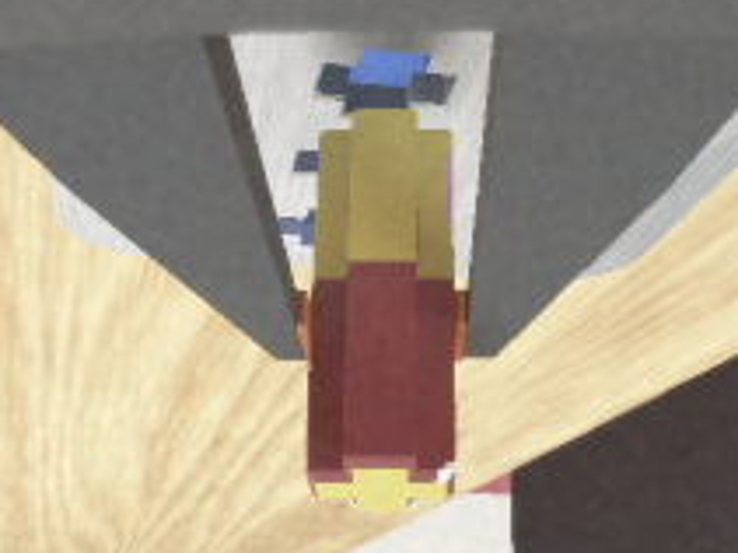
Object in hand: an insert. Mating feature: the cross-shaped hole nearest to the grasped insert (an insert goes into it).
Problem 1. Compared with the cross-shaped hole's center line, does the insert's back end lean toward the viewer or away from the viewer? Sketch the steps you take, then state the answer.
If it were straight, the insert would be seen about 63° from end-on
It's seen about 55° from end-on
Its back end leans 63 - 55 = 8° toward the viewer, so its leading end points away from the viewer
Answer: toward
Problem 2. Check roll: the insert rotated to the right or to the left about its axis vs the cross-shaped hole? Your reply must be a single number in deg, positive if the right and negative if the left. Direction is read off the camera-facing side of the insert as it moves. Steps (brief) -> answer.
Across its leading end, its midline runs from [329, 142] to [443, 142]
Matched to the cross-shaped hole, that would run from [330, 135] to [442, 148]
So it's rolled about 12° to the left
Answer: -12
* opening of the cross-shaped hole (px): [386, 87]
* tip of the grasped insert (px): [386, 142]
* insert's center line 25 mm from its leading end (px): [383, 303]
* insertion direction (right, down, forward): [0.00, -0.98, 0.19]
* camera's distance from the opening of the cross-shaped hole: 17.2 cm
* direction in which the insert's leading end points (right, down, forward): [0.00, -0.95, 0.32]
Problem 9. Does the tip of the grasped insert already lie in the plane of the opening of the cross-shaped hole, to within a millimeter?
no
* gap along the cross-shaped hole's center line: 7.5 mm
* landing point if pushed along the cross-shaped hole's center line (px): [387, 94]
